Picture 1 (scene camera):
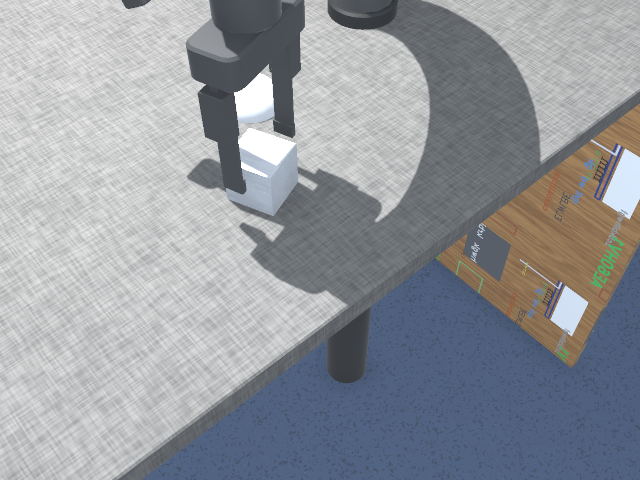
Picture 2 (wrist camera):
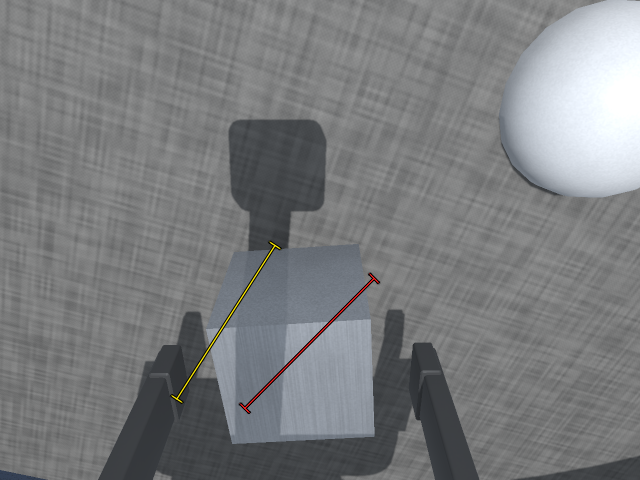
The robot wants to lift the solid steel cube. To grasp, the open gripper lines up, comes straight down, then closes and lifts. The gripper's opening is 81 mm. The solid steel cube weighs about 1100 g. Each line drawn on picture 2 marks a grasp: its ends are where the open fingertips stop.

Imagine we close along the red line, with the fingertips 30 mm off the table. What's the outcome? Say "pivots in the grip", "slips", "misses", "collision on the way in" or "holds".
holds
